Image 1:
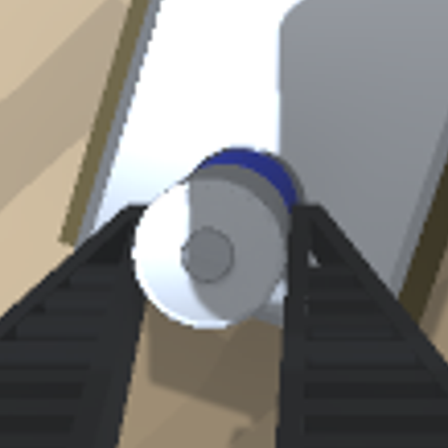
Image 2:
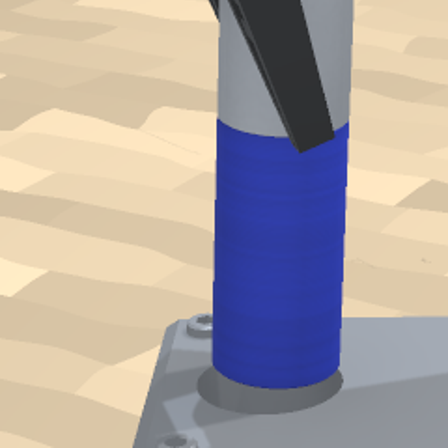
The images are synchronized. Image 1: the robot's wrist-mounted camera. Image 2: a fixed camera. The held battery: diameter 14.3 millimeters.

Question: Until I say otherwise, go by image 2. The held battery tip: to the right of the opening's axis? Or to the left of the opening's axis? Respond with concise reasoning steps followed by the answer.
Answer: Tip at (275, 363), opening at (269, 382)
Gap along the axis ≈ 2.2 mm
Pushed straight in, it lands at (276, 381)
Its miss has a component of 6.5 px to the right
Scale that way ≈ 8.97 px/mm
Offset = 6.5 / 8.97 = 0.7 mm
Final answer: Right
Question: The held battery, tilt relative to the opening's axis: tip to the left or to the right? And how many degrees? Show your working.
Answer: Tip at (275, 363)
20 mm back along its center line: (280, 195)
If it were straight, that would be at (268, 194)
The difference has a component of 12.2 px to the right
At about 9.18 px/mm, that's 12.2 / 9.18 = 1.3 mm
Its tail end leans asin(1.3 / 20) = 4° that way, so its tip points to the left
Final answer: Left, 4°
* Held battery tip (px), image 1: (242, 205)
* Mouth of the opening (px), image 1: (243, 208)
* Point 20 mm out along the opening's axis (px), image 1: (229, 235)
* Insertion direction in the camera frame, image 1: [0.02, -0.19, 0.98]
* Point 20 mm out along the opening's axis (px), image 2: (262, 214)
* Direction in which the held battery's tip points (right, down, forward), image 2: [-0.03, 0.96, 0.28]
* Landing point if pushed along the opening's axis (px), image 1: (243, 202)
